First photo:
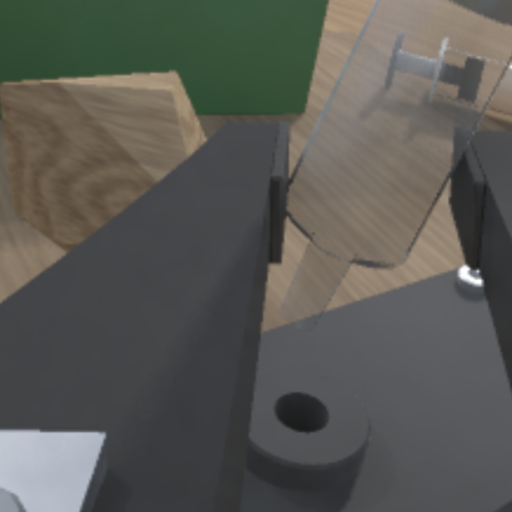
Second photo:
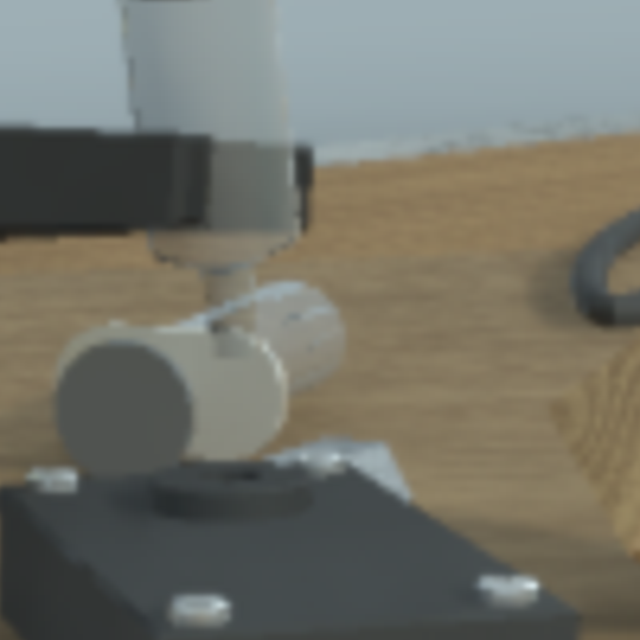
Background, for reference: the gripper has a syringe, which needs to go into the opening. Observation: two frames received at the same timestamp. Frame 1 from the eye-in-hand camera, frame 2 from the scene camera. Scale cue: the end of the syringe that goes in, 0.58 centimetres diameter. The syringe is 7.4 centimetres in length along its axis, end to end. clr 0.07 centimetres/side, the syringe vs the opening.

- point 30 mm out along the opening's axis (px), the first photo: [352, 199]
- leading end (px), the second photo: [237, 351]
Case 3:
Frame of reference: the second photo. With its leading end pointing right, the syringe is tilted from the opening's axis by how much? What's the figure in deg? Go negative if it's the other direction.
5
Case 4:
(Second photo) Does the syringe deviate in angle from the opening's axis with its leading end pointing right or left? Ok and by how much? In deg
right, 5°
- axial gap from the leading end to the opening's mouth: 14 mm
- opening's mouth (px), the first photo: [301, 412]
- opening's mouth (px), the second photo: [229, 475]
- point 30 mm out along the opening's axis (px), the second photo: [226, 212]
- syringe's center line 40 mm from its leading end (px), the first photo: [444, 28]
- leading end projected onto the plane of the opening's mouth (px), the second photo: [238, 469]
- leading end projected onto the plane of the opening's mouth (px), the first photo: [276, 410]
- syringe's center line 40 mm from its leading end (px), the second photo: [198, 15]
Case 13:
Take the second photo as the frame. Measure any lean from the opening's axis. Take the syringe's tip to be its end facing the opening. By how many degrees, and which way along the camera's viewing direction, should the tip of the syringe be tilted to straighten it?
12° toward the camera
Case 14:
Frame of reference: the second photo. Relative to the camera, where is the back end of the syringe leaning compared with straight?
Toward the camera
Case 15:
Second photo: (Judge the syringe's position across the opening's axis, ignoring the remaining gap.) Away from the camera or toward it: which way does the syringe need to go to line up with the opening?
toward
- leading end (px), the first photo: [297, 316]
